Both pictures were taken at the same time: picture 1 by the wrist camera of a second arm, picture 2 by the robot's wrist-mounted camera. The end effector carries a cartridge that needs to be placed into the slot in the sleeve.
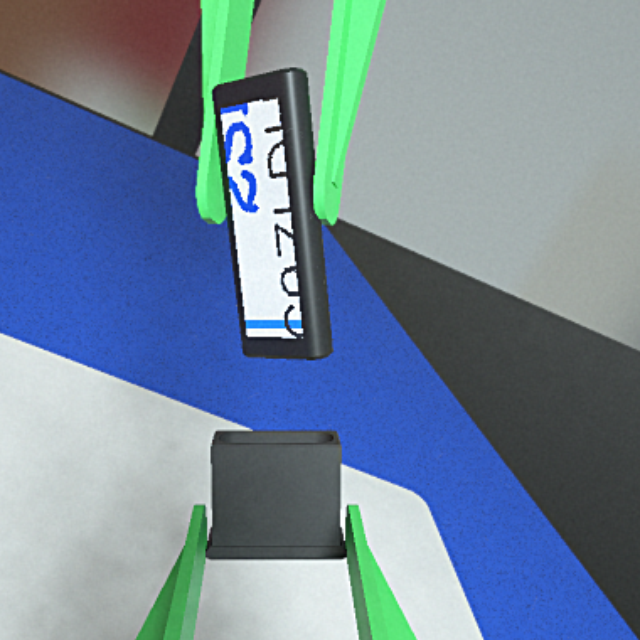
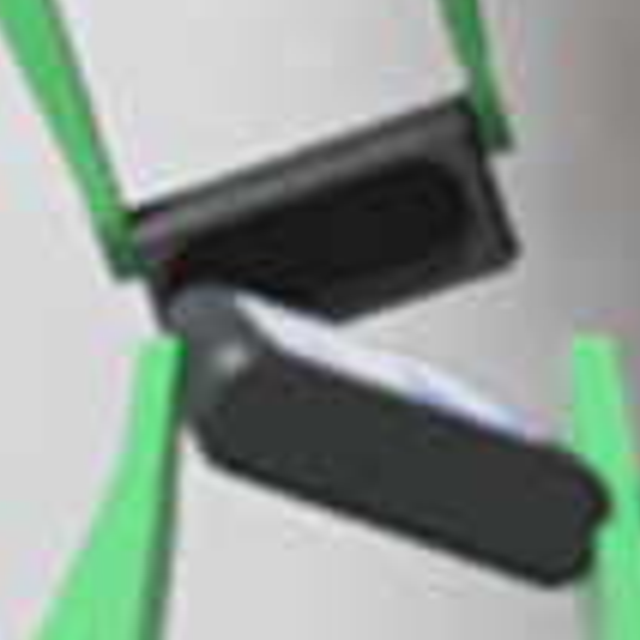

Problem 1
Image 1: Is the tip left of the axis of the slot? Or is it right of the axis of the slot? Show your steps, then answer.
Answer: Tip at [287, 356], slot at [276, 437]
Gap along the axis ≈ 16.6 mm
Pushed straight in, it lands at [286, 429]
Its miss has a component of 10.8 px right
Scale that way ≈ 4.52 px/mm
Offset = 10.8 / 4.52 = 2.4 mm
Answer: Right
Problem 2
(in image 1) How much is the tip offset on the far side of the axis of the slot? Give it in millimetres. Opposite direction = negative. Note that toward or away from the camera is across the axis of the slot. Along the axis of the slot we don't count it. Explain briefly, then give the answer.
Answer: Tip at [287, 356], slot at [276, 437]
Gap along the axis ≈ 16.6 mm
Pushed straight in, it lands at [286, 429]
Its miss has a component of 8.3 px away from the camera
Scale that way ≈ 1.18 px/mm
Offset = 8.3 / 1.18 = 7.0 mm
Answer: +7.0
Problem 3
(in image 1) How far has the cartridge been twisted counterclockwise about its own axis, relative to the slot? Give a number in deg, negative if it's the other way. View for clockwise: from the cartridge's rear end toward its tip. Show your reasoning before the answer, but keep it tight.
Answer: Across its tip, its midline runs from [251, 354] to [325, 357]
Matched to the slot, that would run from [239, 361] to [334, 351]
So it's rolled about 39° clockwise
Answer: -39
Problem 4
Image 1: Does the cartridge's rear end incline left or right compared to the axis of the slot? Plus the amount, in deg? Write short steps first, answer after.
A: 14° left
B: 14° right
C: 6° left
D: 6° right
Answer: Tip at [287, 356]
50 mm back along its center line: [261, 119]
If it were straight, that would be at [287, 117]
The difference has a component of 26.0 px left
At about 4.83 px/mm, that's 26.0 / 4.83 = 5.4 mm
Its rear end leans asin(5.4 / 50) = 6° that way, so its tip points right
Answer: C
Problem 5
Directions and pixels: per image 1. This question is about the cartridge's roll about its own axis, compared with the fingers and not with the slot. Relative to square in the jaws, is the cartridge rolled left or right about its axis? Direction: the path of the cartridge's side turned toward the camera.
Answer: Left
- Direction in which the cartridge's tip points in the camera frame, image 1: [0.11, 0.97, 0.23]
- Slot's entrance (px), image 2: [319, 254]
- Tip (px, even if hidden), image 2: [315, 377]
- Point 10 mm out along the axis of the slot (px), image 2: [317, 265]
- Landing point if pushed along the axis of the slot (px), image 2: [319, 350]
